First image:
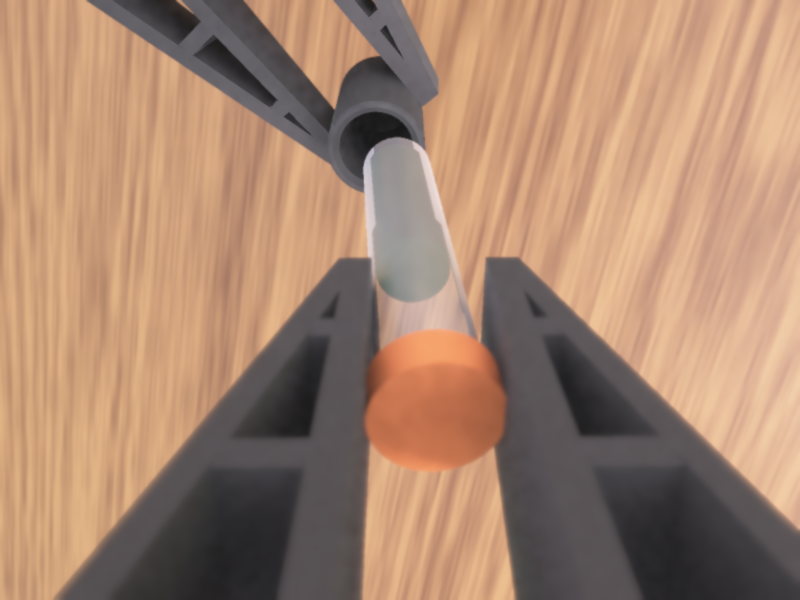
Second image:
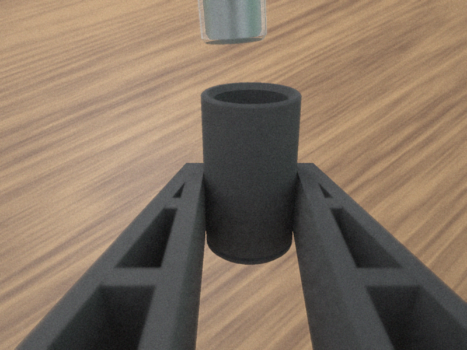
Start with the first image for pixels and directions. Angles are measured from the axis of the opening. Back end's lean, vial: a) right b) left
a

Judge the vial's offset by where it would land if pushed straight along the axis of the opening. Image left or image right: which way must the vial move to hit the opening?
Image left

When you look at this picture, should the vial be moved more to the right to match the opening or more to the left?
left
